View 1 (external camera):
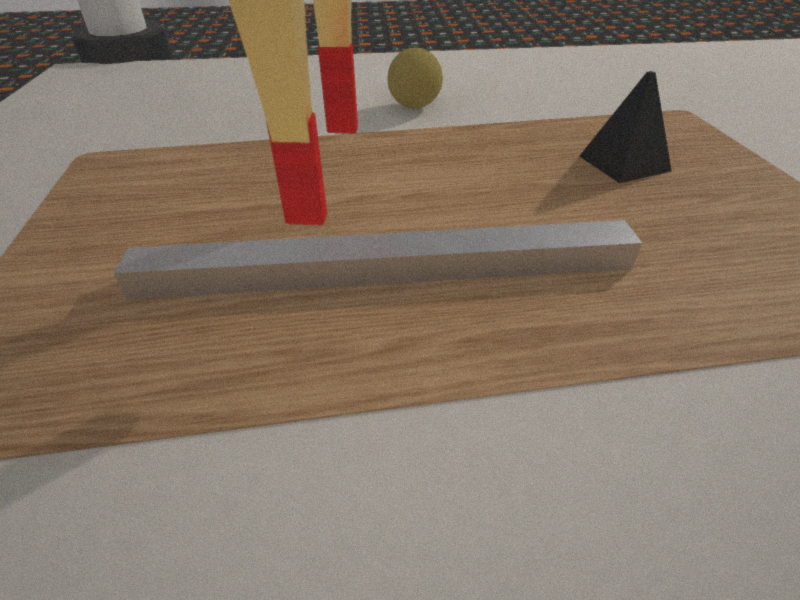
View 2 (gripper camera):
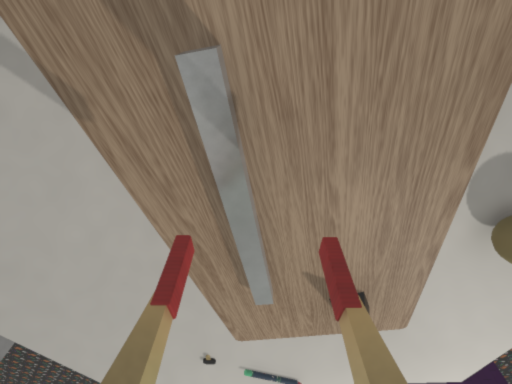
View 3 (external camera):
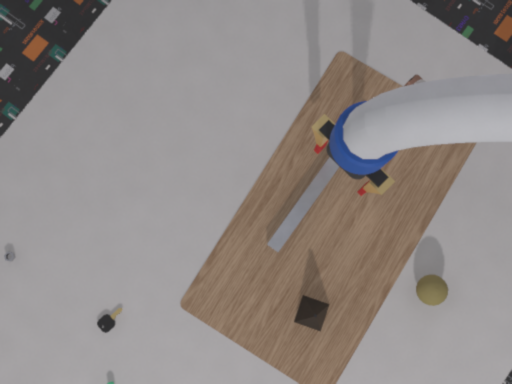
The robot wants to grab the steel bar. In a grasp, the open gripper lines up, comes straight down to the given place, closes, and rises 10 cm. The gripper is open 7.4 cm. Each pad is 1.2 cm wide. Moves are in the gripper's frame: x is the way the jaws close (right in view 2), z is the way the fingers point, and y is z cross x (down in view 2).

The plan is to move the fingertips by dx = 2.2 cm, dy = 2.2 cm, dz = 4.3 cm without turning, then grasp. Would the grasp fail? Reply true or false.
true

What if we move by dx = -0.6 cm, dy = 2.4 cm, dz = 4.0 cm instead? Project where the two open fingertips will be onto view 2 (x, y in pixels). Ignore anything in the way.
(201, 223) and (295, 224)

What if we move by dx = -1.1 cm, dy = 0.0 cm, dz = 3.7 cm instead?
(189, 201) and (292, 202)

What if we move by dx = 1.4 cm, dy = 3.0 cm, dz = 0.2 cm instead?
(222, 269) and (332, 271)

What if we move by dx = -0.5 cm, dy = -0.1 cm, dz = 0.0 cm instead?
(183, 242) and (311, 243)

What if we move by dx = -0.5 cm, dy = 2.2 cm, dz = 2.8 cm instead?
(200, 232) and (300, 234)

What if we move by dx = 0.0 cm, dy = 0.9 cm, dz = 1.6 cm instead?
(200, 232) and (312, 233)

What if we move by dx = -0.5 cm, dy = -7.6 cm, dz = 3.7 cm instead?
(174, 86) and (320, 87)
